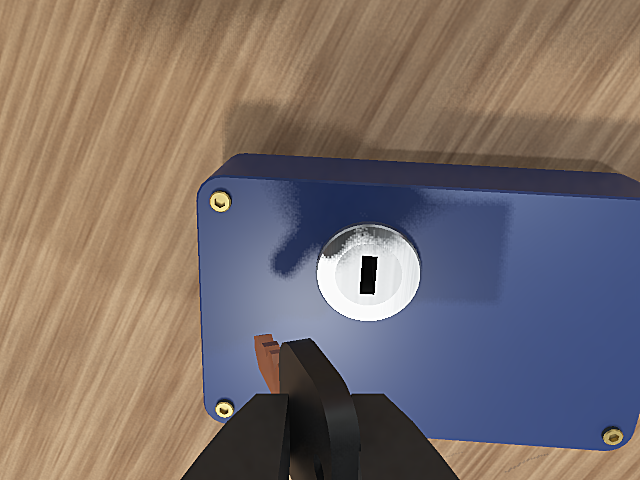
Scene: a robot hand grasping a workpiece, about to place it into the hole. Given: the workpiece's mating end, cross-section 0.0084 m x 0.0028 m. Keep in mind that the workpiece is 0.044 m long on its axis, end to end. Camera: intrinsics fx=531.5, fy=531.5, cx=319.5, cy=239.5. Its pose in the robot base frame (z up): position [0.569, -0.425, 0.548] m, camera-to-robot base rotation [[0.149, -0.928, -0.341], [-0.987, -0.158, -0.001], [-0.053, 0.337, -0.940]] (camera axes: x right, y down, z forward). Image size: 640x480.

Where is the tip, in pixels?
[261, 340]

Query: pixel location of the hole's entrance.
[368, 275]

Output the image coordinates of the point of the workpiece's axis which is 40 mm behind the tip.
[334, 470]

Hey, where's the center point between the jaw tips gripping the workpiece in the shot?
[319, 423]

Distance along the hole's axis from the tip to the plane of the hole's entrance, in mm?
15 mm

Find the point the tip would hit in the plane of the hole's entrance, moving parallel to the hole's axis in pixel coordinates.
[271, 306]

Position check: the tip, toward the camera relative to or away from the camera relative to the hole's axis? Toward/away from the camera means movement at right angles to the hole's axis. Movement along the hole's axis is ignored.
Away

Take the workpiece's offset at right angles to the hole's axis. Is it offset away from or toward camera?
Away

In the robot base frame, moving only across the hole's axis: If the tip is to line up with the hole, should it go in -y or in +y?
-y

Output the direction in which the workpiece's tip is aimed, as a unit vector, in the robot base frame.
[-0.14, 0.36, -0.92]

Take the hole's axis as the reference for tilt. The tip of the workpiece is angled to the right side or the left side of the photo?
It is angled to the left side.

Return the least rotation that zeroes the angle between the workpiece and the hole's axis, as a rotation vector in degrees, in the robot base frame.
[-21, -8, 0]

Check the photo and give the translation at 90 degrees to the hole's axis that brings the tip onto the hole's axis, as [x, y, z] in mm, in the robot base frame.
[11.1, -19.6, 0.0]

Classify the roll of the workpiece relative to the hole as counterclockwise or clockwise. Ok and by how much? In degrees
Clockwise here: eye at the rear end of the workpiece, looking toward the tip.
Counterclockwise, 3 degrees

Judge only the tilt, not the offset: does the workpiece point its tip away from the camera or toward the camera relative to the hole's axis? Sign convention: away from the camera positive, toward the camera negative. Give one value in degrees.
+8
